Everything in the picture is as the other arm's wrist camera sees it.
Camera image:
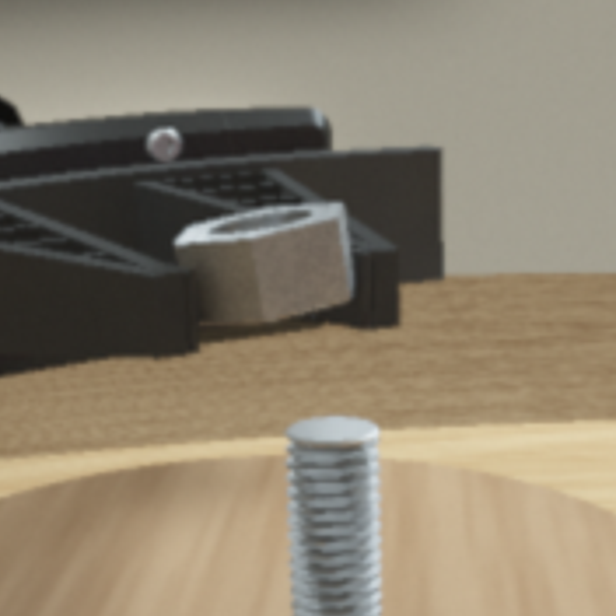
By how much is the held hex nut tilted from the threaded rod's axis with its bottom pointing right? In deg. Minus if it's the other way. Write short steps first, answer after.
Bottom at (274, 302)
10 mm back along its center line: (258, 207)
If it were straight, that would be at (272, 205)
The difference has a component of 14.0 px left
At about 10.14 px/mm, that's 14.0 / 10.14 = 1.4 mm
Its top leans asin(1.4 / 10) = 8° that way, so its bottom points right
Answer: +8
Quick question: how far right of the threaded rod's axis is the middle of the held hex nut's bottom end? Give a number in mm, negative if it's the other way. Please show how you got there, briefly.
Bottom at (274, 302), threaded rod at (332, 428)
Gap along the axis ≈ 13.2 mm
Pushed straight on, it lands at (278, 426)
Its miss has a component of 53.8 px left
Scale that way ≈ 9.71 px/mm
Offset = 53.8 / 9.71 = 5.5 mm
Answer: -5.5
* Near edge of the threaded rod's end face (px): (333, 441)
